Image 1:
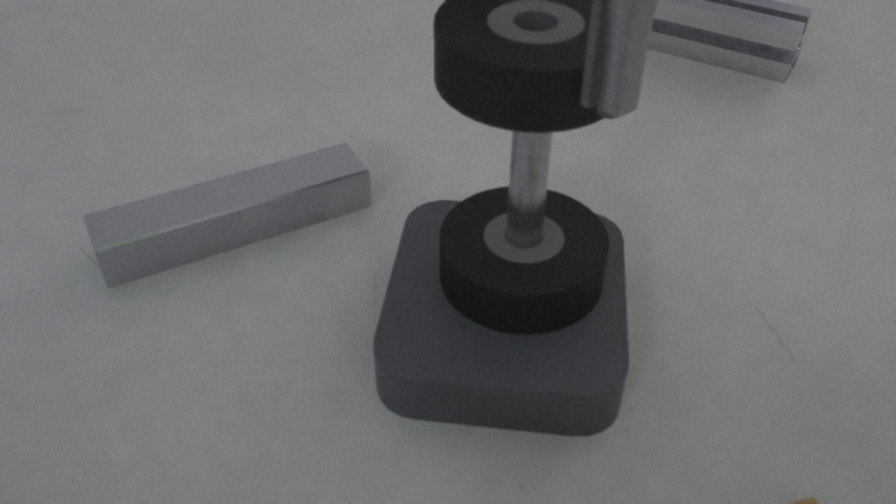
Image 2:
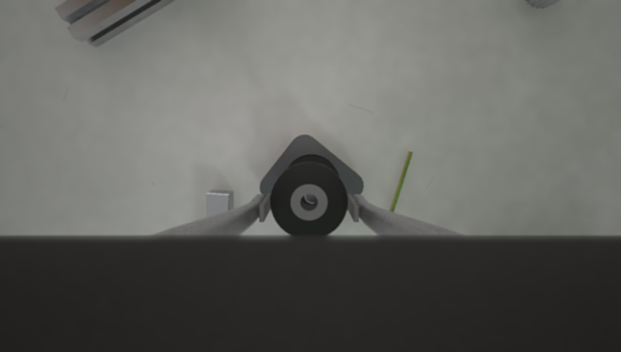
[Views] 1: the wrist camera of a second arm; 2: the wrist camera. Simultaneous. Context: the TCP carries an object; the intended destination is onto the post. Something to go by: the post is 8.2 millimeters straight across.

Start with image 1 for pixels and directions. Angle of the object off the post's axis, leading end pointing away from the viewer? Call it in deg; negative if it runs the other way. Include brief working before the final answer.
If it were straight, the object would be seen about 61° from end-on
It's seen about 61° from end-on
Its back end leans 61 - 61 = 0°
Final answer: 0

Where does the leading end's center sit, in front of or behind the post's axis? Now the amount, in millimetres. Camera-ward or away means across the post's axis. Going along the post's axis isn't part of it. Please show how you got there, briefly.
Image 1: leading end at [531, 82], post at [535, 92]
Image 2: leading end at [309, 196], post at [312, 196]
Let g be the gap along the axis, d the offset away from image 1's camera, and s the offset to the right in image 1
s ≈ -1.0 mm
In image 1 it looks 1.9 mm out along the axis: 0.87 g + 0.5 d = 1.9
In image 2 it looks 0.2 mm out along the axis: 0.21 g - 0.64 d - 0.74 s = 0.2
Solving: g = 1.4 mm, d = 1.3 mm
Final answer: 1.3 mm behind

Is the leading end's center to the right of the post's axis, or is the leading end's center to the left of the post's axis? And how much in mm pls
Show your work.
Leading end at [531, 82], post at [535, 92]
Gap along the axis ≈ 1.5 mm
Pushed straight on, it lands at [530, 88]
Its miss has a component of 5.1 px to the left
Scale that way ≈ 5.07 px/mm
Offset = 5.1 / 5.07 = 1.0 mm
Final answer: 1.0 mm left
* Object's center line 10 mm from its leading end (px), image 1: [534, 35]
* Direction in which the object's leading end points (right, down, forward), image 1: [0.00, 0.76, 0.65]
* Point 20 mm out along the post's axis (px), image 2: [312, 205]
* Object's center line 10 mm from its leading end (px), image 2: [309, 201]
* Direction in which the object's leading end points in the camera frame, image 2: [-0.01, -0.17, 0.99]
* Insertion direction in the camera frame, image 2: [-0.01, -0.17, 0.99]
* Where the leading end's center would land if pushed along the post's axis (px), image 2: [309, 196]

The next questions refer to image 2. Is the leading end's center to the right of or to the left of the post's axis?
Left
